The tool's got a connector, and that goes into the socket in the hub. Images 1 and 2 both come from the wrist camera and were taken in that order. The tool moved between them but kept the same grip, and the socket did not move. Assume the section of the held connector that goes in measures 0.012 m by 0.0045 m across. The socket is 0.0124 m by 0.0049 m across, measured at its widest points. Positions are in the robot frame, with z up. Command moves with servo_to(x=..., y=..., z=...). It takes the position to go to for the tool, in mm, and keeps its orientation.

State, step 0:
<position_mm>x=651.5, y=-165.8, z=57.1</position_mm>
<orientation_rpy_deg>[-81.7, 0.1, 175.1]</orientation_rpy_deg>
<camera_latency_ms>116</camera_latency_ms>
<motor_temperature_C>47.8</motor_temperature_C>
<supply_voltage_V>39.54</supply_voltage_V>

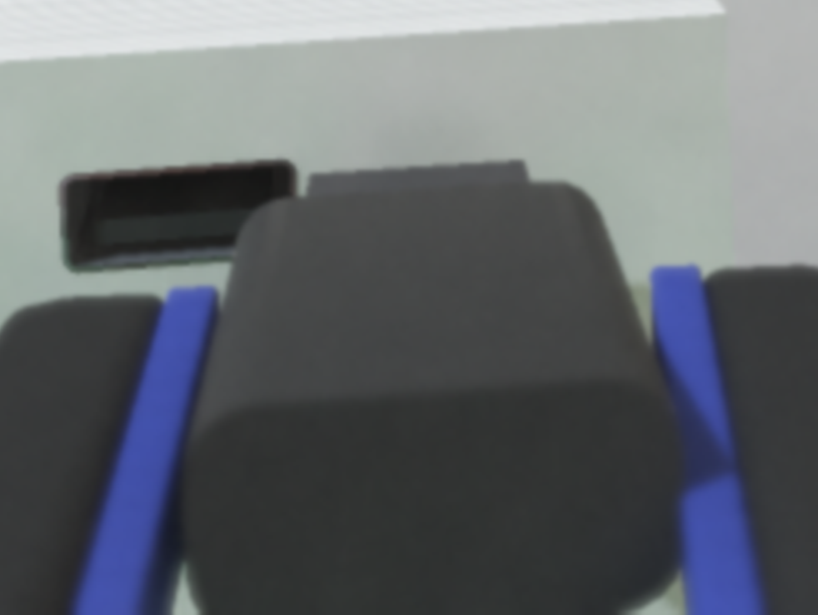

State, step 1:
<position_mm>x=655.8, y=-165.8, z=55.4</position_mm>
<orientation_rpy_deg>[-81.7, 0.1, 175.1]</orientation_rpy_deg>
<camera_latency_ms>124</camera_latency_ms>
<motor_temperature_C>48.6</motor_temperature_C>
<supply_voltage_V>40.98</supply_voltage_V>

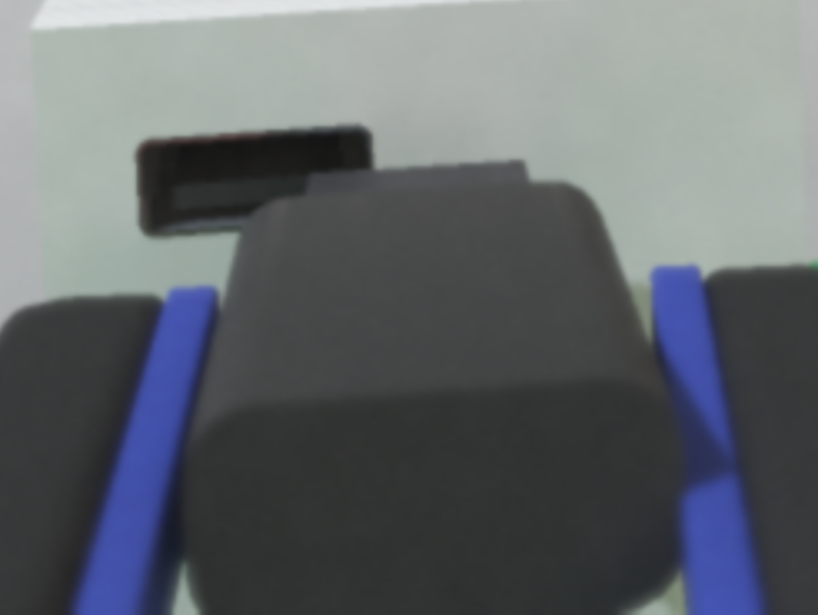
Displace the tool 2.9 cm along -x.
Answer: servo_to(x=626.8, y=-165.8, z=55.4)
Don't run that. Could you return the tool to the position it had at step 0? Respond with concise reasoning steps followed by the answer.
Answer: Now at x=655.8, y=-165.8, z=55.4
Move by x=-4.3, y=0.0, z=1.7
x: 655.8 - 4.3 = 651.5
y: -165.8 + 0.0 = -165.8
z: 55.4 + 1.7 = 57.1
So: servo_to(x=651.5, y=-165.8, z=57.1)
